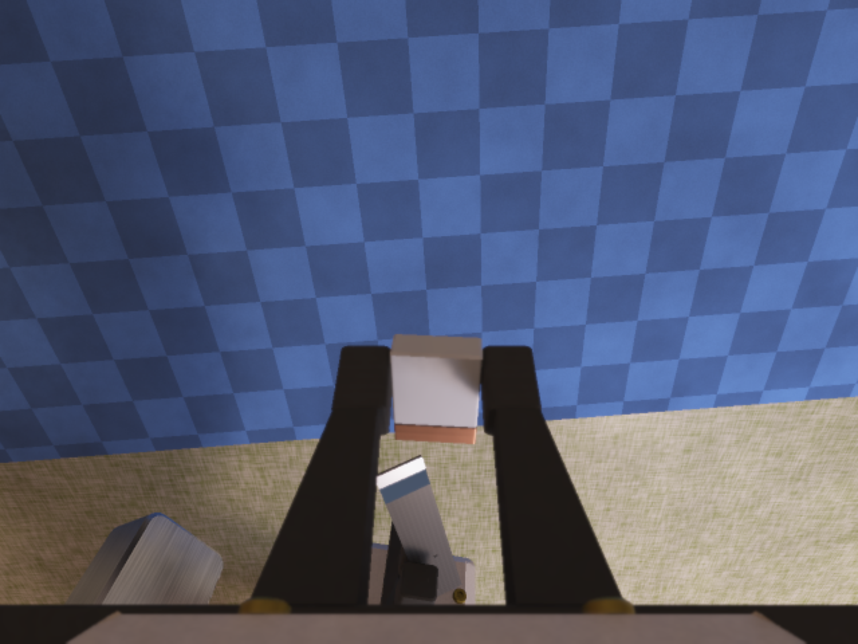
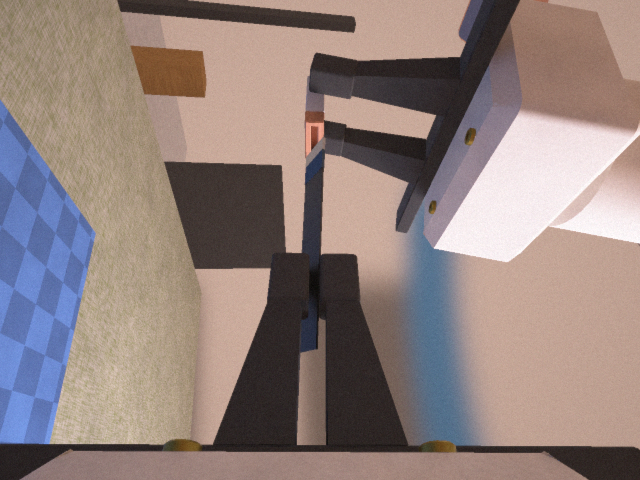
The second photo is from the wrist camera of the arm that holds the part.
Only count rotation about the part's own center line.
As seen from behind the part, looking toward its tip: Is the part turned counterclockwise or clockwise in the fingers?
Clockwise
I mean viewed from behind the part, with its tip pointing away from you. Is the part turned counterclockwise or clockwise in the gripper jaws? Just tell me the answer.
Clockwise
